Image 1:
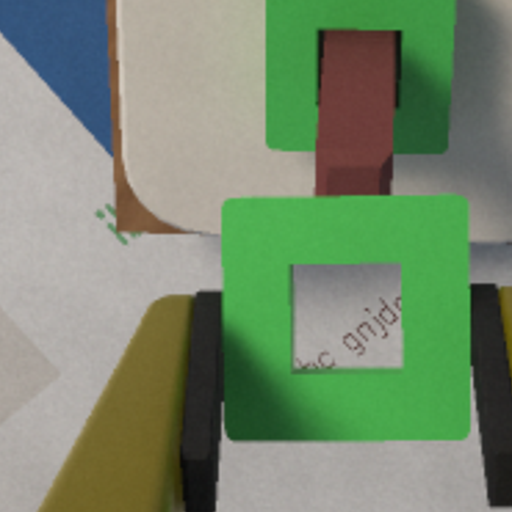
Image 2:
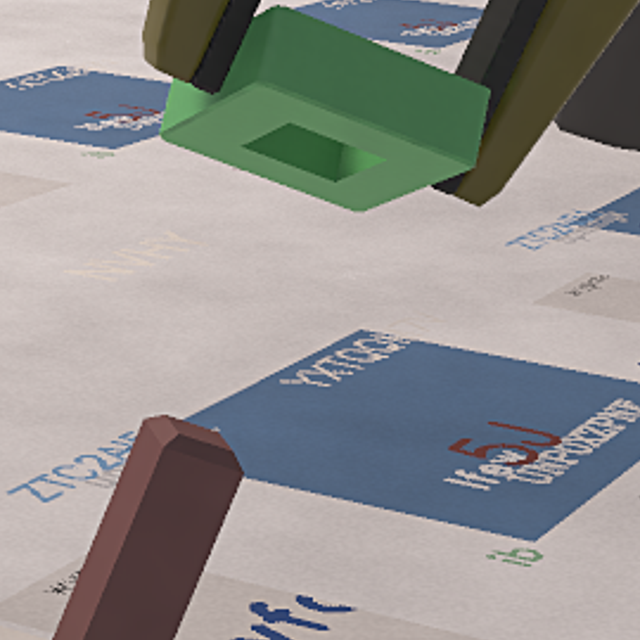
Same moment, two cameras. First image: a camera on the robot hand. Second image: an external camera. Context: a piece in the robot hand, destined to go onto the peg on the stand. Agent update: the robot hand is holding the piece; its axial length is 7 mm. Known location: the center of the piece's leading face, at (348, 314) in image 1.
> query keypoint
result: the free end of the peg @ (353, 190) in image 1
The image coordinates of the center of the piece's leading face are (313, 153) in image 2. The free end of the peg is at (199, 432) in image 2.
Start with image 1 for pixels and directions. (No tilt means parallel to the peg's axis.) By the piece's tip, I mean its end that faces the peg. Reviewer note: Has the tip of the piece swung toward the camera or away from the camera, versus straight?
The tip has swung 27° away from the camera.
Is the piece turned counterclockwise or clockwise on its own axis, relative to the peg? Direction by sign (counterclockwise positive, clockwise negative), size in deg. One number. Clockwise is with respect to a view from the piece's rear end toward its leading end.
+2
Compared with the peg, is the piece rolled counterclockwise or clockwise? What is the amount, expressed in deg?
Counterclockwise, 2°
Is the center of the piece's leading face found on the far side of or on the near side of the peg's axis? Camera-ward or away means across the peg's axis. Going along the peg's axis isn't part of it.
Near side
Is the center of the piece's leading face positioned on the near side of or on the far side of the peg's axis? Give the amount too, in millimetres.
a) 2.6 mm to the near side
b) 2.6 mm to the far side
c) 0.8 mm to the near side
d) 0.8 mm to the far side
c
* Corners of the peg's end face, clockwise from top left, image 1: (327, 165), (380, 167), (378, 213), (326, 212)
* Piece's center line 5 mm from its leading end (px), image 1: (346, 317)
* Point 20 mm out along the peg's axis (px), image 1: (348, 293)
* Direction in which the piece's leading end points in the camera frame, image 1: [0.07, -0.07, 0.99]
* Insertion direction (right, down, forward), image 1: [0.06, -0.52, 0.85]
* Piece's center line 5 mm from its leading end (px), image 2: (325, 97)
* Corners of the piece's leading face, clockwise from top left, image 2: (154, 138), (259, 82), (479, 168), (360, 215)
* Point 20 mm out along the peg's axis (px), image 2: (291, 212)
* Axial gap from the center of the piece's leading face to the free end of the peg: 25.1 mm
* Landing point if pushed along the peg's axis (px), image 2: (197, 429)
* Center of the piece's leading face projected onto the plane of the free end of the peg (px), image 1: (354, 182)
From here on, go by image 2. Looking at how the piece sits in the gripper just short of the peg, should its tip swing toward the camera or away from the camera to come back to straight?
Its tip should swing 25° away from the camera.
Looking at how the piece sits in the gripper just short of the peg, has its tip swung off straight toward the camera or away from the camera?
Its tip has swung 25° toward the camera.
